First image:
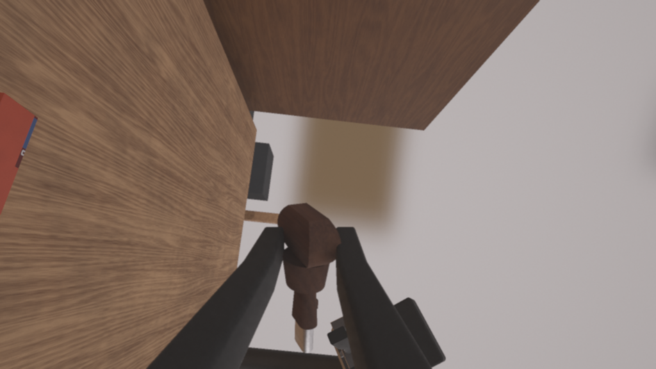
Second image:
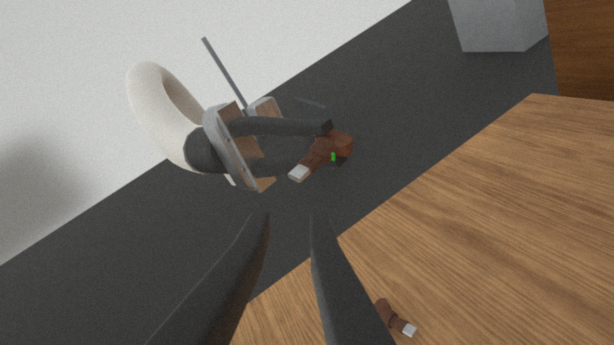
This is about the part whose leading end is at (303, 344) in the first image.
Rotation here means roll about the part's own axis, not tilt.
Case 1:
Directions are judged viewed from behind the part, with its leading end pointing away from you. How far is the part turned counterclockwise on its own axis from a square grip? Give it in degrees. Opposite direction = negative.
27
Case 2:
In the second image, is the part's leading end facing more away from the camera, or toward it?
toward
